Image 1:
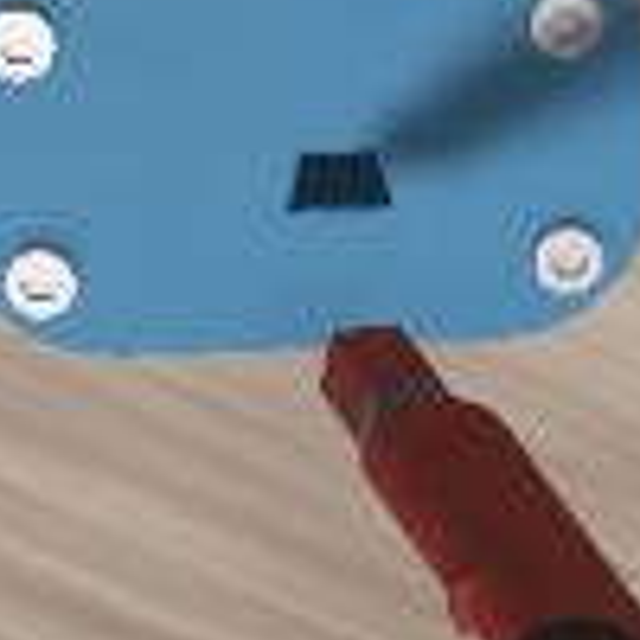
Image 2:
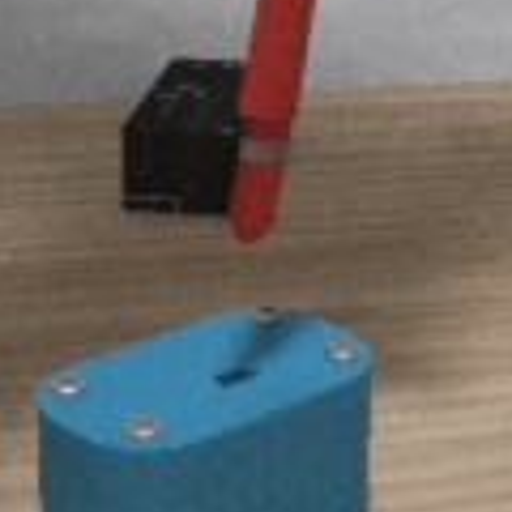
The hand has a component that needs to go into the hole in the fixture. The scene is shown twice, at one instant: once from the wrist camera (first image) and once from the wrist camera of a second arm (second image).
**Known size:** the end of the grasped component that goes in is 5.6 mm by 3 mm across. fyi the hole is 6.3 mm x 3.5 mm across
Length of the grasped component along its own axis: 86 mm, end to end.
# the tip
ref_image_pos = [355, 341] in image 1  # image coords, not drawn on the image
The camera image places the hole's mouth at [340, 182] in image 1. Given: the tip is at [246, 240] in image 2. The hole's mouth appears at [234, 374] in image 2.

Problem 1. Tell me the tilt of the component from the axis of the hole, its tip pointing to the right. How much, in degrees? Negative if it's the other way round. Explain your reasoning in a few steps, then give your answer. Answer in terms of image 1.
Tip at [355, 341]
30 mm back along its center line: [519, 565]
If it were straight, that would be at [384, 588]
The difference has a component of 136.7 px to the right
At about 20.28 px/mm, that's 136.7 / 20.28 = 6.7 mm
Its rear end leans asin(6.7 / 30) = 13° that way, so its tip points to the left
=> -13
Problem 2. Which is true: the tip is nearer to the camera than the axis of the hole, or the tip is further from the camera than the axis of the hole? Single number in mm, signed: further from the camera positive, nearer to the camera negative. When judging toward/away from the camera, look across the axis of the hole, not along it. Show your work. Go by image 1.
Image 1: tip at [355, 341], hole at [340, 182]
Image 2: tip at [246, 240], hole at [234, 374]
Let g be the gap along the axis, d the offset away from image 1's camera, and s the offset to the right in image 1
s ≈ -0.2 mm
In image 1 it looks 8.8 mm out along the axis: 0.37 g + 0.93 d = 8.8
In image 2 it looks 15.8 mm out along the axis: 0.9 g - 0.31 d + 0.3 s = 15.8
Solving: g = 18.4 mm, d = 2.2 mm
=> +2.2
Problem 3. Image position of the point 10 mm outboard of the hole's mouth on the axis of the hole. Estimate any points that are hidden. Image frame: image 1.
[347, 247]
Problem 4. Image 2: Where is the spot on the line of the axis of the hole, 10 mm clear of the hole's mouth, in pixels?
[234, 299]
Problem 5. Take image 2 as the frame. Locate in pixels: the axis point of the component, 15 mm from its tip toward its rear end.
[266, 118]
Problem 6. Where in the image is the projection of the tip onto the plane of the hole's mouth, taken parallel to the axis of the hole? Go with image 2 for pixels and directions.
[246, 380]
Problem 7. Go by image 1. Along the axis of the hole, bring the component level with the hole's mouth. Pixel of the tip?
[341, 216]
